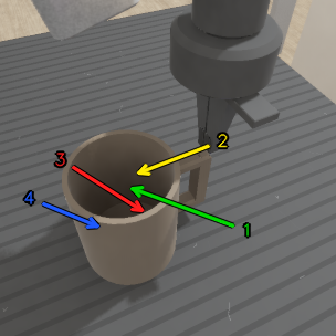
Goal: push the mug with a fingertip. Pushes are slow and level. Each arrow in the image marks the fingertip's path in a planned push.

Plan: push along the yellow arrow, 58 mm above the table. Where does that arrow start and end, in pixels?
From (208, 146) to (139, 172)

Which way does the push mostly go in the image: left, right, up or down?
left

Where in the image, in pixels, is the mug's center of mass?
(135, 210)

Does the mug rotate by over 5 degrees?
Yes
